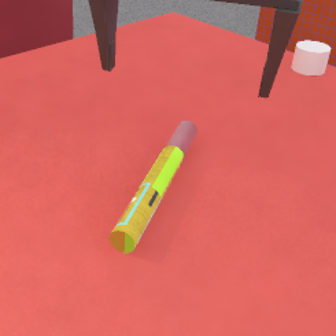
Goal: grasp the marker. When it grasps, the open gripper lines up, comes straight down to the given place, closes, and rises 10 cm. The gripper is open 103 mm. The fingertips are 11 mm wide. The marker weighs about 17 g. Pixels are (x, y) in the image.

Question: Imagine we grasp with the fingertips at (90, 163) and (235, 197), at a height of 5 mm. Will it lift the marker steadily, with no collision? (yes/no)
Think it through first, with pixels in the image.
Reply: Way in: clear.
The fingers overlap it by 11 mm from their tips.
Width at the pads: 15 mm
Once gripped, the pads press on it head-on.
Weight: about 17 g
Center of mass: (160, 176), 0 mm horizontally from the middle of where it's gripped
The pads can hold that.
Answer: yes
